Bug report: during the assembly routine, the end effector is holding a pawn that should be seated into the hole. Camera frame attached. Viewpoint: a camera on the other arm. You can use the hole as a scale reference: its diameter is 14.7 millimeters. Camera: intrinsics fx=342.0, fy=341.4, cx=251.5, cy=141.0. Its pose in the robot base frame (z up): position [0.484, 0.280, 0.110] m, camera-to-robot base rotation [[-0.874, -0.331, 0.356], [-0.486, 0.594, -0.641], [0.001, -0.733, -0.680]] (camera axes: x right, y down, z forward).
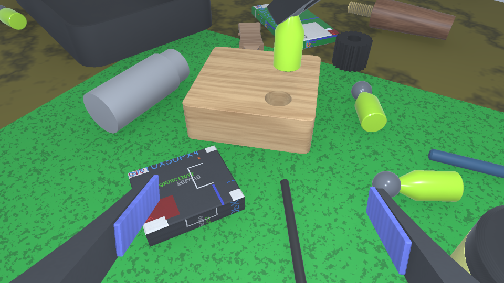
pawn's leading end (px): (286, 65)
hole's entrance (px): (278, 98)
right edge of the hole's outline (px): (291, 99)
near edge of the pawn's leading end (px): (286, 71)
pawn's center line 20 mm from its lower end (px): (290, 28)
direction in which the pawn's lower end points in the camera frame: [-0.01, 0.77, 0.63]
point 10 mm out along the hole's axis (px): (279, 82)
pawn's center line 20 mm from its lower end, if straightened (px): (289, 29)
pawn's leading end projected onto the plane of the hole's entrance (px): (284, 92)
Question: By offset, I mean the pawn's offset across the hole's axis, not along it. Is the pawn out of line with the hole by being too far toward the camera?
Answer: No
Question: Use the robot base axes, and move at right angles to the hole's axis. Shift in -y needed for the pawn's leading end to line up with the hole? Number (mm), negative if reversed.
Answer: -7
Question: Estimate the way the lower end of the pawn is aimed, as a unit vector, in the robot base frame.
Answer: [-0.02, 0.06, -1.00]
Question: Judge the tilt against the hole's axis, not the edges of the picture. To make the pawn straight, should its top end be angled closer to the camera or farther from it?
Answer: It should be angled closer to the camera.
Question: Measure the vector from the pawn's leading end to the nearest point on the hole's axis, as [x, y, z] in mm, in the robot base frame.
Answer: [0.6, 7.0, 0.0]
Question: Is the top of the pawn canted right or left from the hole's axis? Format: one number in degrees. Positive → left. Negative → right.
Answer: 0
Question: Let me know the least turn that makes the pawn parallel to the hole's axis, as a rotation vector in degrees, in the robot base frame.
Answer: [-3, -1, 0]
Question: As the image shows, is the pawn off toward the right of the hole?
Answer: Yes
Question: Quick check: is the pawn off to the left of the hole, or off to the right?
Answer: It's off to the right.
